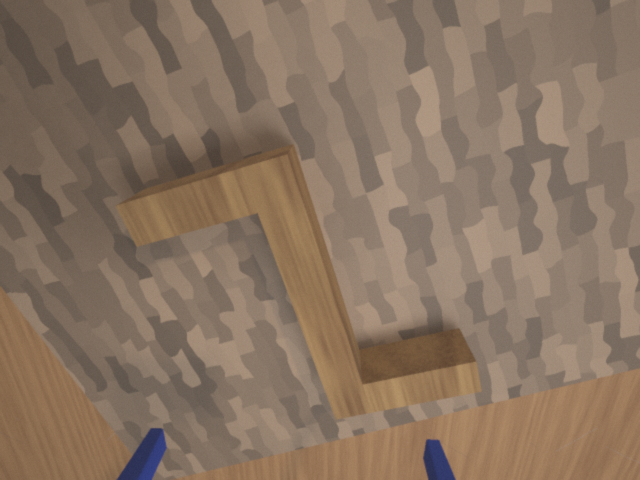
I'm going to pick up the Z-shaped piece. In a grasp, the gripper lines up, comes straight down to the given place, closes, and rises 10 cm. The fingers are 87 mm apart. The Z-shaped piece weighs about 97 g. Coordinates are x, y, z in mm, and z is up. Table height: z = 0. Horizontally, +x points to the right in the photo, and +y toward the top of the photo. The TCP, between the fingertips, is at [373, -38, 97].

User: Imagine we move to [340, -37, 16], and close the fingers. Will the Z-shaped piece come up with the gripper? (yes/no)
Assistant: no
